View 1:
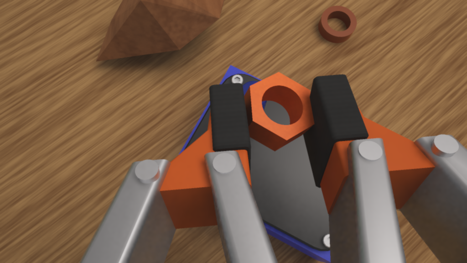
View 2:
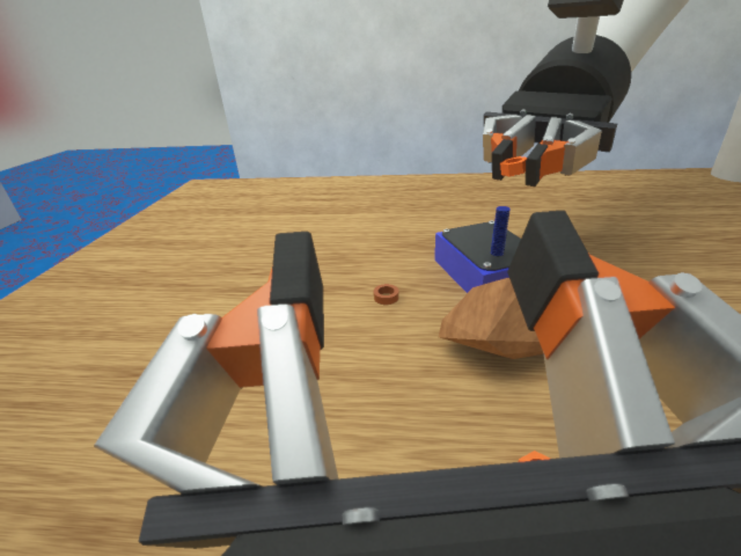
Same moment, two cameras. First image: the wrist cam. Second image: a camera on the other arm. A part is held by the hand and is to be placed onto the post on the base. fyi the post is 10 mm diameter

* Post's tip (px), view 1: [253, 93]
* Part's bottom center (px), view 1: [271, 118]
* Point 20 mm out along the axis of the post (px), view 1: [259, 66]
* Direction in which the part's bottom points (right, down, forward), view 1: [-0.23, 0.37, 0.90]
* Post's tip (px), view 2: [503, 208]
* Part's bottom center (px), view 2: [515, 172]
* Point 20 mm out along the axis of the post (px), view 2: [507, 180]
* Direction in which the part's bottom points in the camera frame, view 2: [0.27, 0.86, 0.43]
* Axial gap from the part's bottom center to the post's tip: 21.4 mm
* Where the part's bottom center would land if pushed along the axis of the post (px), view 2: [511, 201]
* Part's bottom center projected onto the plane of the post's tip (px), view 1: [262, 139]

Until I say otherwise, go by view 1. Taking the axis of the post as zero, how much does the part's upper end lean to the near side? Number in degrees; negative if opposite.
-8.9

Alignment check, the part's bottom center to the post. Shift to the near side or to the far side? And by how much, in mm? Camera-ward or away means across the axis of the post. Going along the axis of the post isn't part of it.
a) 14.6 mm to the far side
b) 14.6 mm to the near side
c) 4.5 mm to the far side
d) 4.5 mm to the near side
a

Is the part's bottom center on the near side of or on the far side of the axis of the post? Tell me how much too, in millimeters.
14.6 mm to the near side

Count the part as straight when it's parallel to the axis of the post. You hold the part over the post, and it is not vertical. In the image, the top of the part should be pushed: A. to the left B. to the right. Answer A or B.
A

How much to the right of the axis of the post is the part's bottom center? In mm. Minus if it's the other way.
7.0

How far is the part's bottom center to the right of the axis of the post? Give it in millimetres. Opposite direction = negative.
7.0

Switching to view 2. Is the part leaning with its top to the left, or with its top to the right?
Top to the left

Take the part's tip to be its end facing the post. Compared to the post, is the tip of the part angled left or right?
Right.
